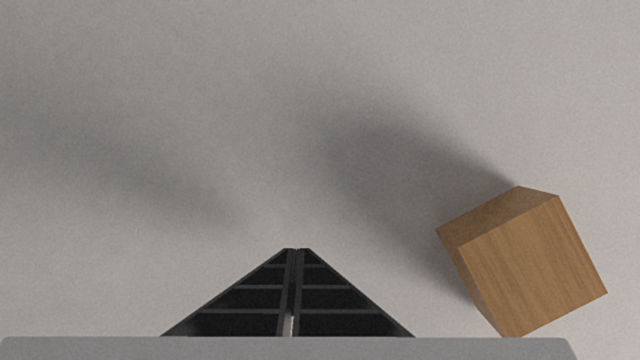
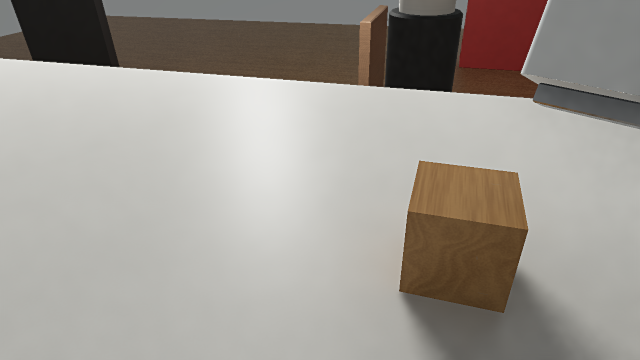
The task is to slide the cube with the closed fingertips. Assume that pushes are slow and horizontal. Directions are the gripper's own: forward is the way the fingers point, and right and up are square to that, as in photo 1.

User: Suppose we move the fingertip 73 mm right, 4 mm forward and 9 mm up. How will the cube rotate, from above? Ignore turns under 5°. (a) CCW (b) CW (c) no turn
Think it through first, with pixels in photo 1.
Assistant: The push goes from [297, 264] to [515, 236].
In photo 1, it goes mostly right.
The center of mass is at [513, 258].
The push's line passes above the center of mass.
Pushing right, above the center of mass, turns it clockwise.
Answer: b

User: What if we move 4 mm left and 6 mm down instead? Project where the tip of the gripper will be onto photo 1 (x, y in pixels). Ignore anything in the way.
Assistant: [286, 279]

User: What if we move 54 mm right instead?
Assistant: [456, 264]
